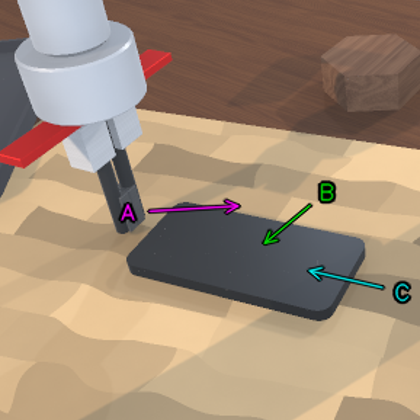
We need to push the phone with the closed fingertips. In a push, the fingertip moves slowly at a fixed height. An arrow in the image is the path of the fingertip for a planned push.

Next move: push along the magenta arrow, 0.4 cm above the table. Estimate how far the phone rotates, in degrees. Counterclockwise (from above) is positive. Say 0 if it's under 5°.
-22

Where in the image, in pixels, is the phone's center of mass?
[246, 256]

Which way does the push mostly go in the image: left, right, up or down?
right

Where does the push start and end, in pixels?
From [149, 211] to [237, 206]
